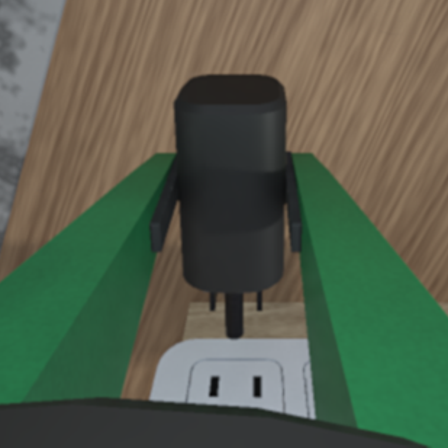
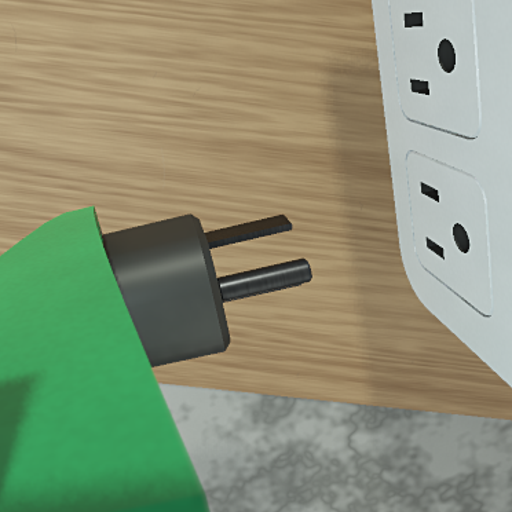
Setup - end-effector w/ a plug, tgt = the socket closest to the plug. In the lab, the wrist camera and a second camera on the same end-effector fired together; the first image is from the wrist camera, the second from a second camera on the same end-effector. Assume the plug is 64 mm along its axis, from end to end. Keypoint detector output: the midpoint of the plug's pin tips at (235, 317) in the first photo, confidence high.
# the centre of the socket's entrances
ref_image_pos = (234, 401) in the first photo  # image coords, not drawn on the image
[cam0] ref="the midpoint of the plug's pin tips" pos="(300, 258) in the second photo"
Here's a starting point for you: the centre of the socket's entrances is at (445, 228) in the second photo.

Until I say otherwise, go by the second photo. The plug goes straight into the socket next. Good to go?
Not yet. Move the plug 0.5 mm down in the image. Then guide it straight in.
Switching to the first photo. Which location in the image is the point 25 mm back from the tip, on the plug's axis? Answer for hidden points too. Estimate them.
(234, 236)
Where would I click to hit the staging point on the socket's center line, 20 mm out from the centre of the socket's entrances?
(234, 345)
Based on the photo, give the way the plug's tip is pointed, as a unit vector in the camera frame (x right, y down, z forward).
[0.00, 0.95, 0.30]
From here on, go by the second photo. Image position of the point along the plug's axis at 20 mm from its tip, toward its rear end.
(204, 279)
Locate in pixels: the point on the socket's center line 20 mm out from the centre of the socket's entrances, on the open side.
(345, 250)
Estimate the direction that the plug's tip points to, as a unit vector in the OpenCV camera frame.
[0.97, -0.23, -0.07]
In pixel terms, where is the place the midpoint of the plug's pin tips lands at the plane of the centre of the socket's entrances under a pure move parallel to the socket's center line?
(444, 225)
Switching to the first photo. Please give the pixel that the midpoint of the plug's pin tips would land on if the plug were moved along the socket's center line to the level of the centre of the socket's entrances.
(237, 401)
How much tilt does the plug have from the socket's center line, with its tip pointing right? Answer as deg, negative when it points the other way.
0
